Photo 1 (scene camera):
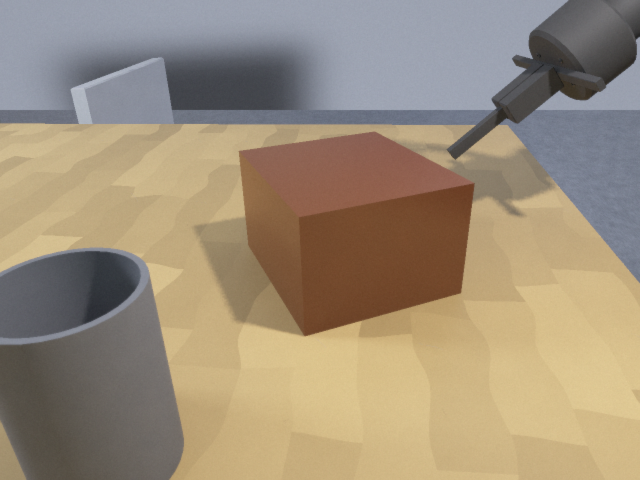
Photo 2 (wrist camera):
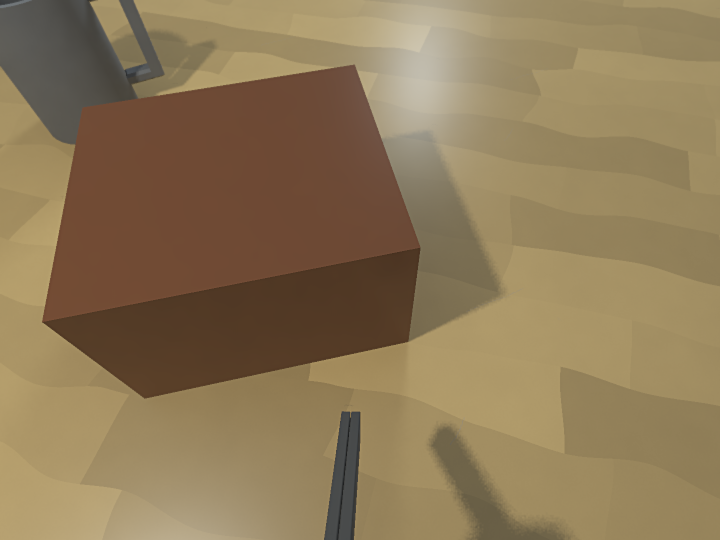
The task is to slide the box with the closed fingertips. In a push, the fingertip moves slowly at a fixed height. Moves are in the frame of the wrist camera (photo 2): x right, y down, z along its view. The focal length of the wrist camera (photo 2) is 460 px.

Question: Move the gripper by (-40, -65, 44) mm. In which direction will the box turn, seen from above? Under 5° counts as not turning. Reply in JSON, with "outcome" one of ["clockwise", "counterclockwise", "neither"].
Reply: {"outcome": "neither"}

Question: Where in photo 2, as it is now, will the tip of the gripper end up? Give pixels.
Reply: (265, 247)

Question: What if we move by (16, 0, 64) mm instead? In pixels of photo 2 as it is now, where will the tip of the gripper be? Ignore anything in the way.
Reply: (386, 380)

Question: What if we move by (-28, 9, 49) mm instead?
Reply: (293, 407)

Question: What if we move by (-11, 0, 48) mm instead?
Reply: (330, 389)
